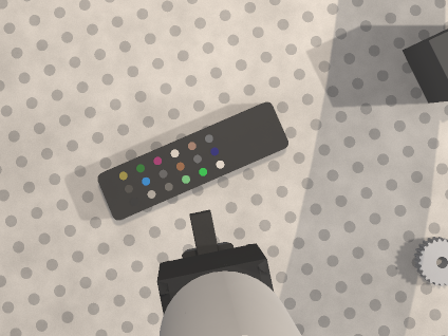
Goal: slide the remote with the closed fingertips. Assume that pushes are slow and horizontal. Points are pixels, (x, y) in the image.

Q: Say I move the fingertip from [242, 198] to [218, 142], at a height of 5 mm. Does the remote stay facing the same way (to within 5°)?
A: No
